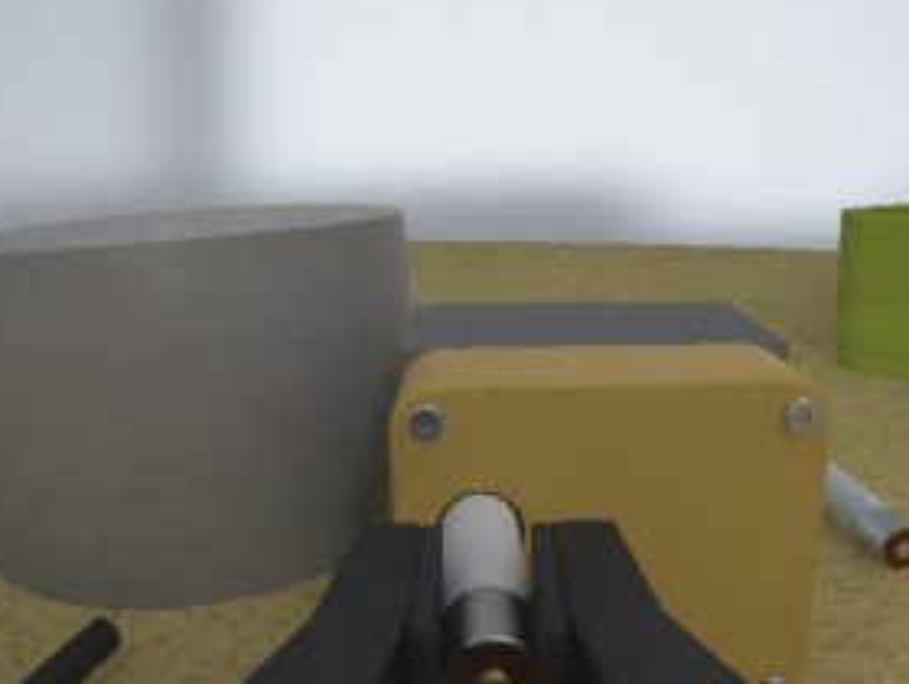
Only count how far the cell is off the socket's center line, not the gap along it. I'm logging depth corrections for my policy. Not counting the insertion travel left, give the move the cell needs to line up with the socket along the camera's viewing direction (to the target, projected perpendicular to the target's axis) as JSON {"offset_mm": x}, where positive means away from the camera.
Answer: {"offset_mm": 1.5}
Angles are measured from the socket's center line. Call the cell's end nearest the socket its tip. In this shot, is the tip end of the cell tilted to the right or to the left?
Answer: It's tilted to the left.
